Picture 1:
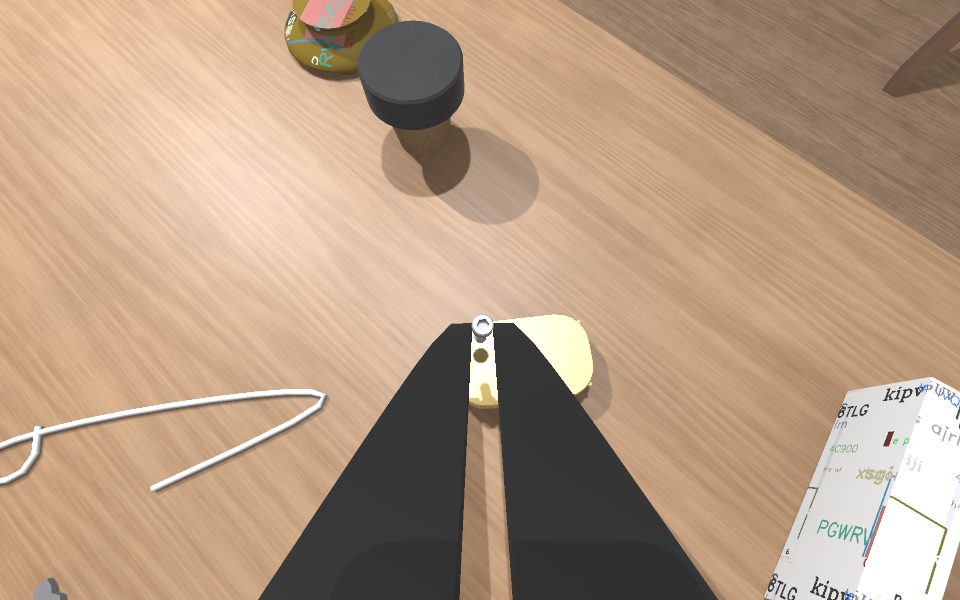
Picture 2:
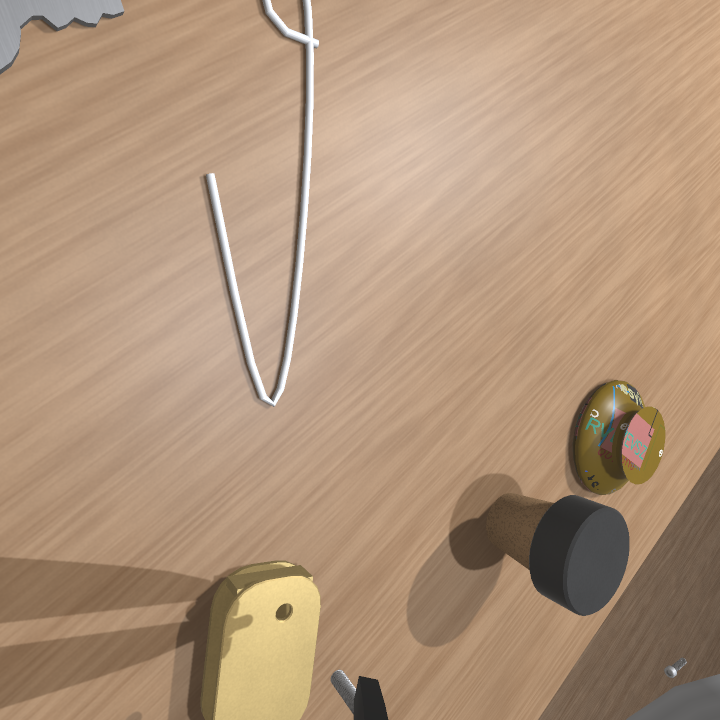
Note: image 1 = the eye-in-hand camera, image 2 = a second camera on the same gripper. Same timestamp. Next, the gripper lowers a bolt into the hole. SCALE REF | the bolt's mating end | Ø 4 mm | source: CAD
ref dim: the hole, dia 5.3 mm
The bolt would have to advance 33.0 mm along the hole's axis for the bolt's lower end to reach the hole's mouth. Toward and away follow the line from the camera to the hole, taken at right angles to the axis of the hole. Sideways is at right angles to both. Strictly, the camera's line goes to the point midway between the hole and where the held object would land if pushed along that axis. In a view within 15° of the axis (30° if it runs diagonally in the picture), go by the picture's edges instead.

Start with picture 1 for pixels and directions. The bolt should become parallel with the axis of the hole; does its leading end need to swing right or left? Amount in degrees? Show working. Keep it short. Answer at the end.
Leading end at (480, 337)
10 mm back along its center line: (481, 330)
If it were straight, that would be at (479, 329)
The difference has a component of 1.7 px right
At about 3.39 px/mm, that's 1.7 / 3.39 = 0.5 mm
Its tail end leans asin(0.5 / 10) = 3° that way, so its leading end points left
So: Right, 3°
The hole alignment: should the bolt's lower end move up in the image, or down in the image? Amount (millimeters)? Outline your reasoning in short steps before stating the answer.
Leading end at (480, 337), hole at (480, 355)
Gap along the axis ≈ 33.0 mm
Pushed straight in, it lands at (480, 357)
Its miss has a component of 2.1 px down in the image
Scale that way ≈ 2.58 px/mm
Offset = 2.1 / 2.58 = 0.8 mm
So: Up, 0.8 mm
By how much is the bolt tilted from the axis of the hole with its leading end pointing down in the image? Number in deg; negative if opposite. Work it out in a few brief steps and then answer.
Leading end at (480, 337)
10 mm back along its center line: (481, 330)
If it were straight, that would be at (479, 329)
The difference has a component of 1.6 px down in the image
At about 3.29 px/mm, that's 1.6 / 3.29 = 0.5 mm
Its tail end leans asin(0.5 / 10) = 3° that way, so its leading end points up in the image
So: -3
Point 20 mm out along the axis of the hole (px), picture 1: (480, 343)
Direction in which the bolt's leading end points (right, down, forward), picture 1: [-0.04, 0.27, 0.96]
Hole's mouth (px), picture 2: (284, 612)
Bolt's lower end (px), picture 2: (336, 676)
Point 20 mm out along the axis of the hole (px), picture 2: (315, 648)
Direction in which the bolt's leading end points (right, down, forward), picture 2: [-0.50, -0.14, 0.85]
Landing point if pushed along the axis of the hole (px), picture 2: (282, 612)
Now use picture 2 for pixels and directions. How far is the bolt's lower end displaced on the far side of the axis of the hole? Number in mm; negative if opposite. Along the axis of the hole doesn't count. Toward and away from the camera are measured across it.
-0.6
